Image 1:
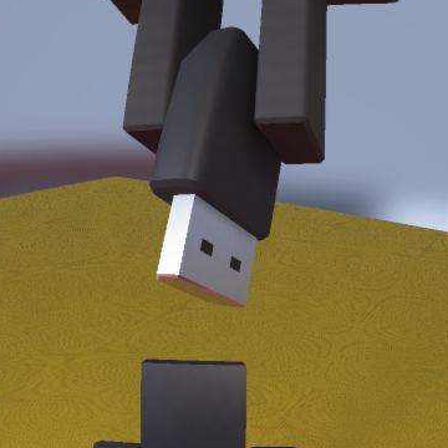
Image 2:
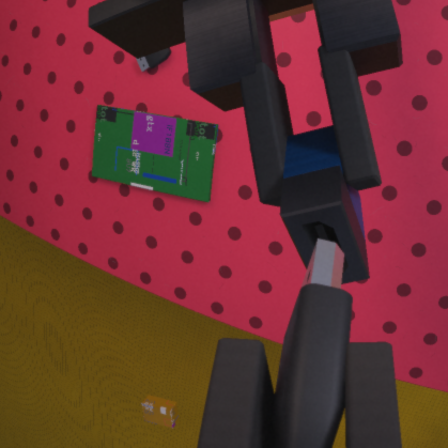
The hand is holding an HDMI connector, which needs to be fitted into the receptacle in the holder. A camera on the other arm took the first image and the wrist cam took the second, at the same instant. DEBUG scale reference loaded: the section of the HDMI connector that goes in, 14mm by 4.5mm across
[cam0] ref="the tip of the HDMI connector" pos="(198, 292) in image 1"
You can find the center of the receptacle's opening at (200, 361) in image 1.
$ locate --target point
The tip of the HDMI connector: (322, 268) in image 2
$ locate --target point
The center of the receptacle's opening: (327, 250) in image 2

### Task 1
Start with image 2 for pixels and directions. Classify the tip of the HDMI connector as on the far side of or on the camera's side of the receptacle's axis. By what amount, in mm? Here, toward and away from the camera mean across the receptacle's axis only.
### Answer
4.1 mm to the camera's side
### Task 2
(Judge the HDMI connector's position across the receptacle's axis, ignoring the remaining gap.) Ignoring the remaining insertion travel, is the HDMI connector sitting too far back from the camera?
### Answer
No.
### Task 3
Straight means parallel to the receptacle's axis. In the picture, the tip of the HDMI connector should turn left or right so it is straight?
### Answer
left
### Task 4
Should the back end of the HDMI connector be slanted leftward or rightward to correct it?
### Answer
It should be slanted rightward.
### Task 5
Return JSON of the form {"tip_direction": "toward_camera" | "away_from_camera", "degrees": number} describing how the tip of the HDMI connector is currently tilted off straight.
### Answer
{"tip_direction": "toward_camera", "degrees": 4.8}
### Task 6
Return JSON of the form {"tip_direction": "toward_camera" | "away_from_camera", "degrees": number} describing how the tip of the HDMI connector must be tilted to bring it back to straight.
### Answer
{"tip_direction": "away_from_camera", "degrees": 4.8}
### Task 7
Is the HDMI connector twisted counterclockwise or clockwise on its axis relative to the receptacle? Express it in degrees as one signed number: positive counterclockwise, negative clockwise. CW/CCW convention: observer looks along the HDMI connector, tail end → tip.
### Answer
-29.6
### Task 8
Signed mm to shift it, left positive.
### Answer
-0.9 mm
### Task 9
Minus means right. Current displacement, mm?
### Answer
0.9 mm
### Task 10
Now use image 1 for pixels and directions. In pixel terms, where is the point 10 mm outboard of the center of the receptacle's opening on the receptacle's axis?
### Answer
(202, 277)
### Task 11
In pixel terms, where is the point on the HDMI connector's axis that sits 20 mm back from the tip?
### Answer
(229, 132)
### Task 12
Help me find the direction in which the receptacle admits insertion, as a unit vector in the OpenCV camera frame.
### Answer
[0.00, 0.98, -0.22]
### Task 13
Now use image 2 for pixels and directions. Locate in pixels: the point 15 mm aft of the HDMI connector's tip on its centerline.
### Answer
(311, 354)
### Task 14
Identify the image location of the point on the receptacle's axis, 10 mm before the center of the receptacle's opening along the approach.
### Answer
(329, 296)
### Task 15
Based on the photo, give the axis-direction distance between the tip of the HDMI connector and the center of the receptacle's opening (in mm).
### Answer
7.6
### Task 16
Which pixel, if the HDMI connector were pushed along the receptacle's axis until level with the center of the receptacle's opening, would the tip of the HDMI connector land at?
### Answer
(321, 234)
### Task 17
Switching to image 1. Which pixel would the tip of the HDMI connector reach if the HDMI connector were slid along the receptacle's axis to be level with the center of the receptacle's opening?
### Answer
(196, 361)
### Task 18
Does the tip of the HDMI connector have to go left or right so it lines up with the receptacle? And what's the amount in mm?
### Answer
0.5 mm right
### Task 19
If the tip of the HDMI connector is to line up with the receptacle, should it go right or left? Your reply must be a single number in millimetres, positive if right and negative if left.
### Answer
0.5
